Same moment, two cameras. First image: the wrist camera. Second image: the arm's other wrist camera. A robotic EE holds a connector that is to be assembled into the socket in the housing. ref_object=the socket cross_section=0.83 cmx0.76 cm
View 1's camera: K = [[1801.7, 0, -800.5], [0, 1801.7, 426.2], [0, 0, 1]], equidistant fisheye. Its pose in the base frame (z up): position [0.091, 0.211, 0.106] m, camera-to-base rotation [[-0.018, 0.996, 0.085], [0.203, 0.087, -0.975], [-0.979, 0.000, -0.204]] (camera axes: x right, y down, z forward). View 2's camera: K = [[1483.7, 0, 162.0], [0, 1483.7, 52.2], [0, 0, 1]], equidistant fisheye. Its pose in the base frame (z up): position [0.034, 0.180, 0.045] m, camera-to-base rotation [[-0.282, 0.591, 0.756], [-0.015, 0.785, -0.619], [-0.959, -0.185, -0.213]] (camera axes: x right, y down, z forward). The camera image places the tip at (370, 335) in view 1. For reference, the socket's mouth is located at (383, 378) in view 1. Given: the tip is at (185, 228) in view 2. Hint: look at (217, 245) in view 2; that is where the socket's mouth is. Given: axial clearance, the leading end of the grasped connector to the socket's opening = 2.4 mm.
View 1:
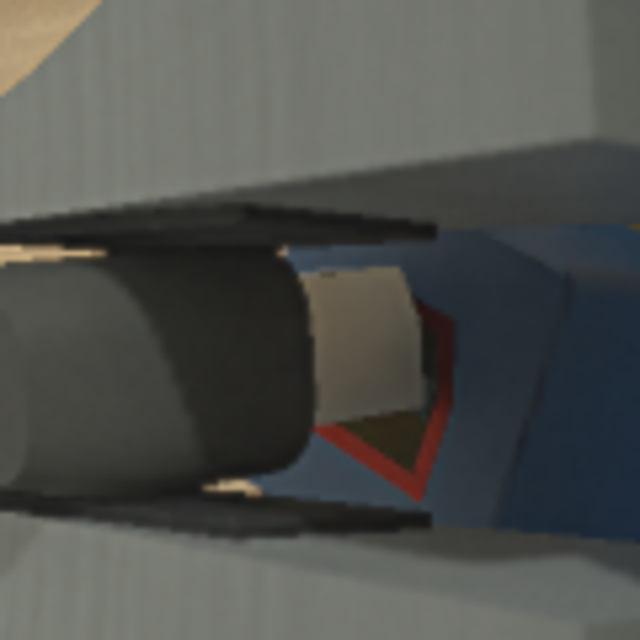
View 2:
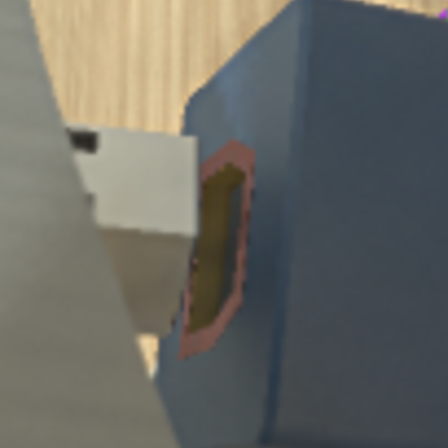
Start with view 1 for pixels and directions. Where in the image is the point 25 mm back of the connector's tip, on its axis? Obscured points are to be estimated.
(24, 383)
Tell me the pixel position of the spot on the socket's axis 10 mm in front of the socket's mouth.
(265, 375)
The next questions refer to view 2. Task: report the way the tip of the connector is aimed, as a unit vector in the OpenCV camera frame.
[0.99, 0.12, 0.12]
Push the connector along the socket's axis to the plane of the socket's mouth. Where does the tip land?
(232, 236)
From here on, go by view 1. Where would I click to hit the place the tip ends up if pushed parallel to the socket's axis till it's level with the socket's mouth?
(396, 337)
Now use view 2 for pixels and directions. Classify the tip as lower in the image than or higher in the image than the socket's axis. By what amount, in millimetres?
Higher, 0.5 mm
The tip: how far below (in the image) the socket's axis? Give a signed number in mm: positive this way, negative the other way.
-0.5
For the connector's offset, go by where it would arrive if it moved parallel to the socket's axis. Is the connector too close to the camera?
Yes.
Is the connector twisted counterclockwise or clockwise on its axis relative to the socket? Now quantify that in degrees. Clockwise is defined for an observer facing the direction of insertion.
Counterclockwise, 22°
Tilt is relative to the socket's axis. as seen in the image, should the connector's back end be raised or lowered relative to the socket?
it should be raised.
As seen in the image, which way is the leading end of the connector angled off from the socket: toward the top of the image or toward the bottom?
top
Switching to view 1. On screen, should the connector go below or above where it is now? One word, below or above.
below
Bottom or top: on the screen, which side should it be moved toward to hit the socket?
bottom
